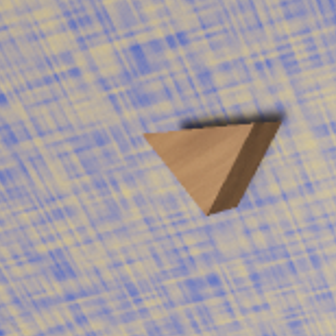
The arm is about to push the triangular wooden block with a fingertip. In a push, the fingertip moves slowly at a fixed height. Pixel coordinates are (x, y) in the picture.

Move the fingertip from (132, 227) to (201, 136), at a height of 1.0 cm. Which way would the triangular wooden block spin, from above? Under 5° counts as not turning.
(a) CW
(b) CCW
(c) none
a
